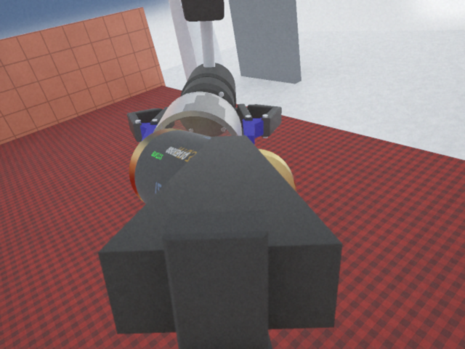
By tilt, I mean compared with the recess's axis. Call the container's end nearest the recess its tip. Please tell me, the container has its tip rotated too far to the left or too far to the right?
Too far to the left.
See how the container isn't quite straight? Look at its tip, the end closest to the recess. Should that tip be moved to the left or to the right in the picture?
Right
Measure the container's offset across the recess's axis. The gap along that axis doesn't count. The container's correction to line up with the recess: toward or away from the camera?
Toward
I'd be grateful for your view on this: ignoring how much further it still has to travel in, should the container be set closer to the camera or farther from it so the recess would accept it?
closer
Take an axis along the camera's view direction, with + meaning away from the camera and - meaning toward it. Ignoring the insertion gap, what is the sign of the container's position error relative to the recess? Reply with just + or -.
+
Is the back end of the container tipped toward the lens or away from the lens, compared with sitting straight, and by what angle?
Toward the lens, 24°
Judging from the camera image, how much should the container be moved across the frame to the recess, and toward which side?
15.5 mm toward the right
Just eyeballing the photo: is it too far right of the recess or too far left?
It's too far left.
